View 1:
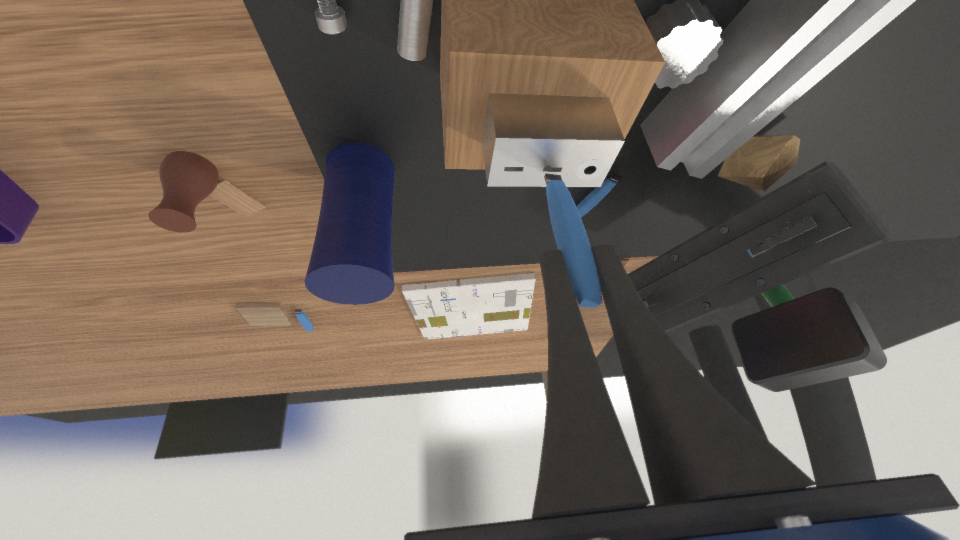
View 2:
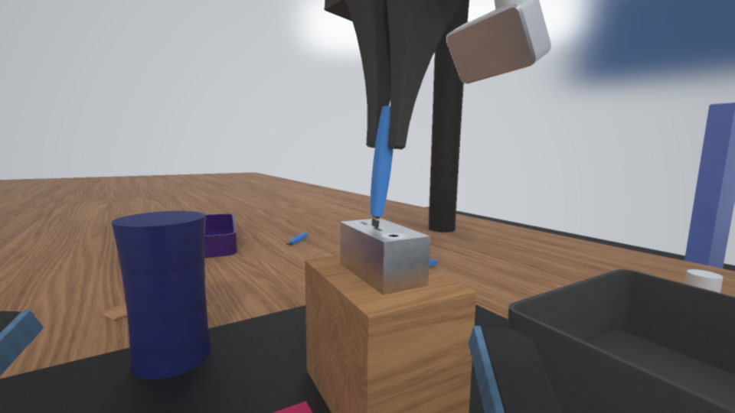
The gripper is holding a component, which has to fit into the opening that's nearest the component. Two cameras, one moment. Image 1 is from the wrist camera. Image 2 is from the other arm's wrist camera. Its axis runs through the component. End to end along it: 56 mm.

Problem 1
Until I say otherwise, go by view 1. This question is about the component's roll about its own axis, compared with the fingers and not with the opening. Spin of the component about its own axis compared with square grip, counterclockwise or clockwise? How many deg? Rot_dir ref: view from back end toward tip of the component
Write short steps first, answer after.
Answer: Across its tip, its midline runs from (544, 174) to (559, 176)
Square in the fingers, that would run from (543, 176) to (560, 174)
So it's rolled about 17° clockwise
Answer: Clockwise, 17°

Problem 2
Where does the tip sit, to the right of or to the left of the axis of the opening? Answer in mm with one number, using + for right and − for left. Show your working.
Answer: Tip at (552, 175), opening at (552, 169)
Gap along the axis ≈ 1.4 mm
Pushed straight in, it lands at (551, 172)
Its miss has a component of 1.6 px left
Scale that way ≈ 2.76 px/mm
Offset = 1.6 / 2.76 = 0.6 mm
Answer: -0.6

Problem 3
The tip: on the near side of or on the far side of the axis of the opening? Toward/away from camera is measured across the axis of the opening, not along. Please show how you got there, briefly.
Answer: View 1: tip at (552, 175), opening at (552, 169)
View 2: tip at (374, 226), opening at (377, 229)
Let g be the gap along the axis, d the offset away from view 1's camera, and s the offset to the right in view 1
s ≈ -0.6 mm
In view 1 it looks 2.0 mm out along the axis: 0.75 g + 0.66 d = 2.0
In view 2 it looks 1.2 mm out along the axis: 0.97 g - 0.18 d - 0.13 s = 1.2
Solving: g = 1.4 mm, d = 1.4 mm
Answer: Far side

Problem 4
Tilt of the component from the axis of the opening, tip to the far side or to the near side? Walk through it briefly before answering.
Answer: Tip at (552, 175)
50 mm back along its center line: (585, 286)
If it were straight, that would be at (579, 295)
The difference has a component of 7.1 px to the near side
At about 1.37 px/mm, that's 7.1 / 1.37 = 5.2 mm
Its back end leans asin(5.2 / 50) = 6° that way, so its tip points to the far side
Answer: Far side

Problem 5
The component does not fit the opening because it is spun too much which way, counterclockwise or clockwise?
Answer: clockwise
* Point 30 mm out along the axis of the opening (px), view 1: (567, 236)
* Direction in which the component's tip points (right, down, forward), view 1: [-0.09, -0.80, 0.59]
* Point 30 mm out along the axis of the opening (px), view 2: (378, 166)
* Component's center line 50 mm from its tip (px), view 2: (387, 120)
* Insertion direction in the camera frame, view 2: [-0.01, 0.99, 0.16]
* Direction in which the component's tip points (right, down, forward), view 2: [-0.11, 0.99, 0.11]
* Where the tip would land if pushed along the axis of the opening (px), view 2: (374, 229)

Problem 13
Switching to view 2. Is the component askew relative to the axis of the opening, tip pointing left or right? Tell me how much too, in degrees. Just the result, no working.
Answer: Left, 6°

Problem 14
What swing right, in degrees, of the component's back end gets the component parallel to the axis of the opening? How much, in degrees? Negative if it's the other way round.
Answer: -6
